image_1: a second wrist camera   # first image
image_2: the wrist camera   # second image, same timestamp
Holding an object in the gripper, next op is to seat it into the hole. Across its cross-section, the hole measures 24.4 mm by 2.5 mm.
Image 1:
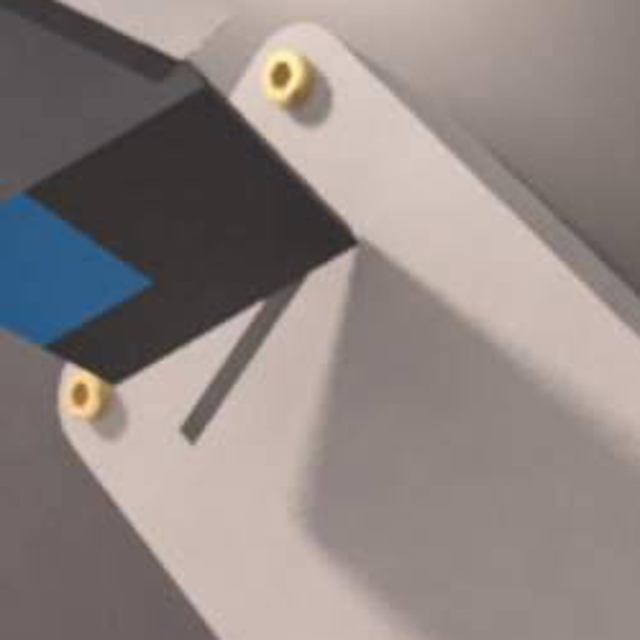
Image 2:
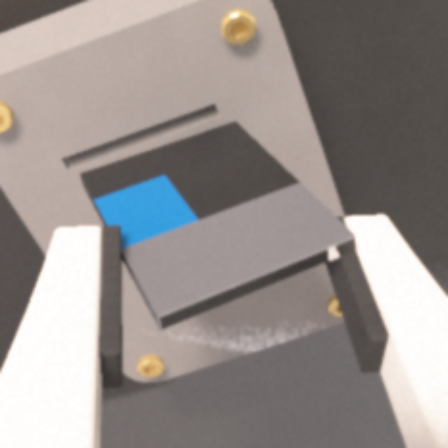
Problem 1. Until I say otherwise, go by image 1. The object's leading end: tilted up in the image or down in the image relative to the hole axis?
down
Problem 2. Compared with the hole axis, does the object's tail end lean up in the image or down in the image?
up
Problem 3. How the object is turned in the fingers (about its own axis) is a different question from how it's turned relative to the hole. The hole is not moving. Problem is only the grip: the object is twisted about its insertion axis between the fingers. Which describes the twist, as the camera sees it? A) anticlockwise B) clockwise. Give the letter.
A
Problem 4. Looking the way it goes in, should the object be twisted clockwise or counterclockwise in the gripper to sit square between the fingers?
It should be twisted clockwise in the gripper.
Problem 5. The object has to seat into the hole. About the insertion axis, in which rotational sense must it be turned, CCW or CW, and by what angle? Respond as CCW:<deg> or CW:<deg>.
CCW:13
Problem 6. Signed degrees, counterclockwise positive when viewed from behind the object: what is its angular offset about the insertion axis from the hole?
-13
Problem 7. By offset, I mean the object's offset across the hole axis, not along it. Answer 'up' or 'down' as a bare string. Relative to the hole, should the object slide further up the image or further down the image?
down
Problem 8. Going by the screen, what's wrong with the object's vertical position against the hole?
It's high
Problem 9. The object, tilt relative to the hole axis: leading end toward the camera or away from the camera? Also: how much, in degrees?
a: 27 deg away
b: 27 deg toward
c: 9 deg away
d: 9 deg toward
c
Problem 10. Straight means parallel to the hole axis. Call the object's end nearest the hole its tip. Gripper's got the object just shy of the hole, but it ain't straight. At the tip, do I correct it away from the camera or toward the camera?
Toward
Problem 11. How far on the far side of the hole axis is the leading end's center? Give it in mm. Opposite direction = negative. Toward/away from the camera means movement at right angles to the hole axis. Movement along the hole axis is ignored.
-2.0
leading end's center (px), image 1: (234, 307)
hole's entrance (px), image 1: (253, 336)
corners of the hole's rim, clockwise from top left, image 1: (318, 219), (334, 236), (192, 447), (178, 429)
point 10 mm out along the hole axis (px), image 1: (148, 309)
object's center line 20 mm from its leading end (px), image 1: (34, 158)
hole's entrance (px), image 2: (140, 137)
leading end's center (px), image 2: (160, 151)
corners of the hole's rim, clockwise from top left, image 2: (61, 158), (214, 103), (220, 116), (68, 171)
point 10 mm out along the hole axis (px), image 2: (142, 179)
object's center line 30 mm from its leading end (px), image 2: (253, 271)
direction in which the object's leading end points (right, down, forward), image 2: [-0.39, -0.39, 0.84]
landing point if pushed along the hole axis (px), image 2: (159, 136)
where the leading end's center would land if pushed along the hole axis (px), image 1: (274, 318)
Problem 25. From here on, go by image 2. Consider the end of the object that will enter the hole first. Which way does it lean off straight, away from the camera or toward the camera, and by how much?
Away from the camera, 7°
